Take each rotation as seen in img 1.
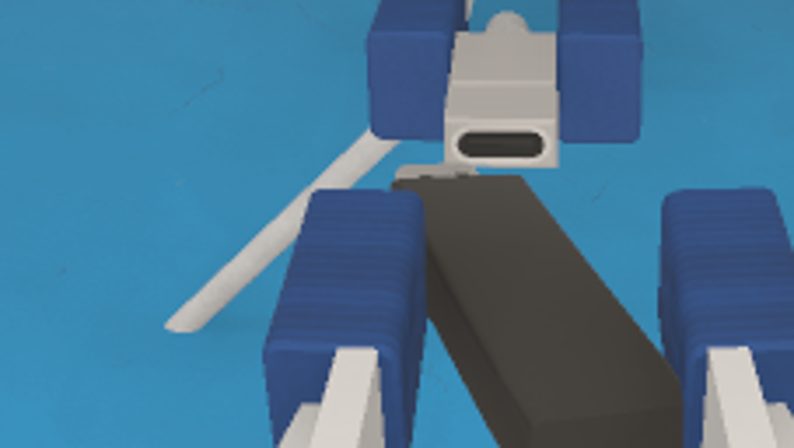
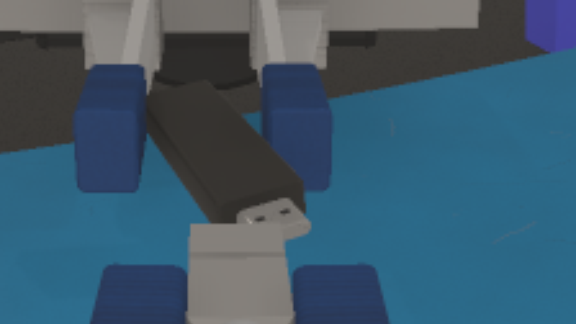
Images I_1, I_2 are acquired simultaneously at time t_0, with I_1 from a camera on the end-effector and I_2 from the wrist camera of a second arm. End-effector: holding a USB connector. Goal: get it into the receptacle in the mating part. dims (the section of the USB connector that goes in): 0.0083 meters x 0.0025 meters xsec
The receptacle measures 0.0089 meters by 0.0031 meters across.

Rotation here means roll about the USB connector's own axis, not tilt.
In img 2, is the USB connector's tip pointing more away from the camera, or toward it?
Toward
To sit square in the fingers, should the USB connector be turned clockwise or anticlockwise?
Anticlockwise
